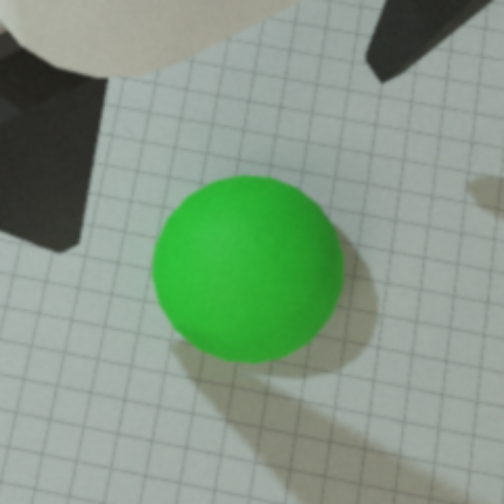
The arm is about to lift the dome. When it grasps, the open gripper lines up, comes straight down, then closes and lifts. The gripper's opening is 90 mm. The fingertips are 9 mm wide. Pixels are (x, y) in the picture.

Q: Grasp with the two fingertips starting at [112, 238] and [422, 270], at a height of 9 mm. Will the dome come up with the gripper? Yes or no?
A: Yes
